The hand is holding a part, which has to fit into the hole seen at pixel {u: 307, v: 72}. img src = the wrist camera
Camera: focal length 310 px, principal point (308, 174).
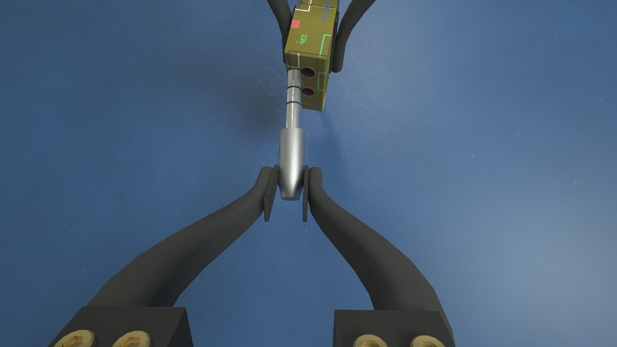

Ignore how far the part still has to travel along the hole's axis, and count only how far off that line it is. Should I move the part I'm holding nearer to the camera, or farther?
I should move it farther.
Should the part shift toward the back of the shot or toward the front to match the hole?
Toward the back
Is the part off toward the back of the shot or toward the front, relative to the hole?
Toward the front
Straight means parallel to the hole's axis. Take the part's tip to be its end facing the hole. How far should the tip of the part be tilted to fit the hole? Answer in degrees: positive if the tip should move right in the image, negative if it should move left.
+9.9°
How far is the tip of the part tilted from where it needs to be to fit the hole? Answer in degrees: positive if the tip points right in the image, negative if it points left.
-9.9°
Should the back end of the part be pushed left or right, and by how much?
Left, 9.9°
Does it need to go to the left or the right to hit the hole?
right
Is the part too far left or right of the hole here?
left
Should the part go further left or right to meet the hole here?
right
